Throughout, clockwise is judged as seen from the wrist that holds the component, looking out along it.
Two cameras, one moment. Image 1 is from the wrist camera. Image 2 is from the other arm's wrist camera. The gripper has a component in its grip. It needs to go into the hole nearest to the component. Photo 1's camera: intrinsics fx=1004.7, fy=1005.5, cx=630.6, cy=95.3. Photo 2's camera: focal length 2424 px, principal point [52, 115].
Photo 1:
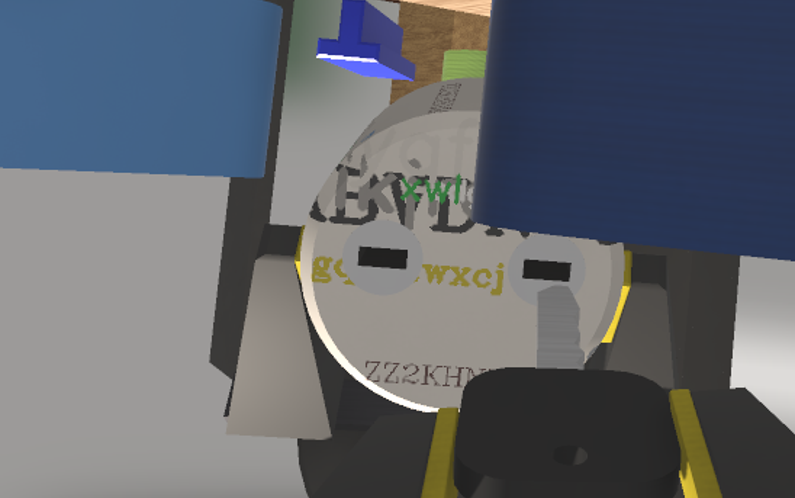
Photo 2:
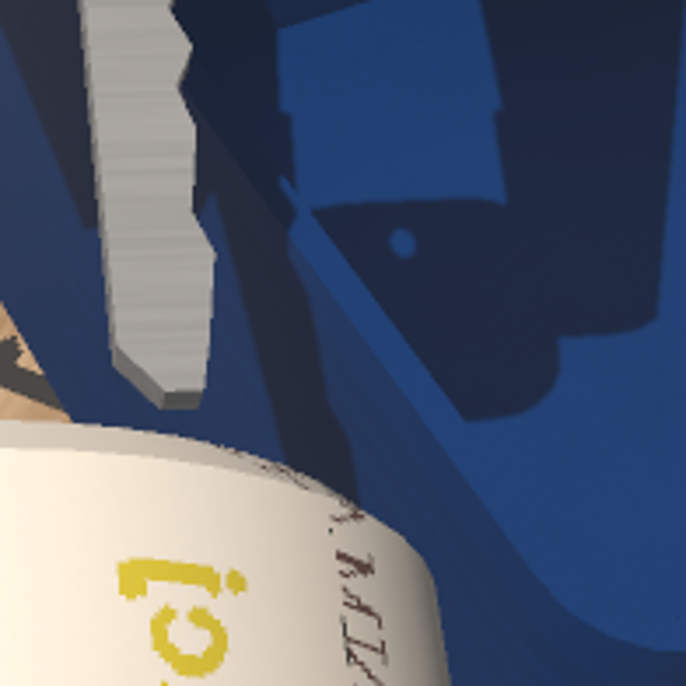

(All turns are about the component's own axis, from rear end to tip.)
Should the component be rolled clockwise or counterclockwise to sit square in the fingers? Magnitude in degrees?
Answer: 7° counterclockwise
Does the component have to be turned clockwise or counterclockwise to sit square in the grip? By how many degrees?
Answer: 7° counterclockwise
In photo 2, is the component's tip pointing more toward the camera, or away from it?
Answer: Toward
